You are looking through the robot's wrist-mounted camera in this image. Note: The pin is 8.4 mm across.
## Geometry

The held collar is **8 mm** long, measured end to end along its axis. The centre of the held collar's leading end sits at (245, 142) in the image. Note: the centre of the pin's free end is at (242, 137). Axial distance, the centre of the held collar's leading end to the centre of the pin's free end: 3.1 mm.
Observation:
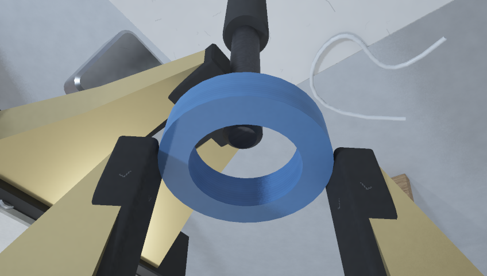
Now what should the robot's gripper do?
It's lined up and straight, so push it straight on.
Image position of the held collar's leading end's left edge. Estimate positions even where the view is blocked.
(166, 140)
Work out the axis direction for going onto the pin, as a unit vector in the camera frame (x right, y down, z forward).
[0.02, -0.64, 0.77]
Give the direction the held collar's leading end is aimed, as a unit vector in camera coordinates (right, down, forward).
[0.02, -0.64, 0.77]
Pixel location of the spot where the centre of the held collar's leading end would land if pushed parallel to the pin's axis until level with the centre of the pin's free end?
(246, 131)
